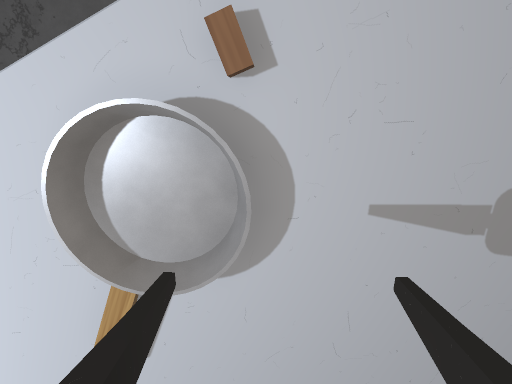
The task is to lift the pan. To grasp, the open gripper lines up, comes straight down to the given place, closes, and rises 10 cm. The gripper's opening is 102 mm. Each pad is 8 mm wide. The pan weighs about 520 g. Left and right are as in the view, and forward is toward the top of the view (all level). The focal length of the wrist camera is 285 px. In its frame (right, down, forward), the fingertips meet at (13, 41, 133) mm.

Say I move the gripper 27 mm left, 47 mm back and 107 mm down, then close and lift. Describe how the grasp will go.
It swings in the fingers, since they grip too far from its center of mass.

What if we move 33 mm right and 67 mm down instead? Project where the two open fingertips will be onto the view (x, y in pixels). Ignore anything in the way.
(251, 221) and (400, 223)

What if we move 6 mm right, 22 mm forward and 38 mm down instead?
(201, 206) and (381, 208)
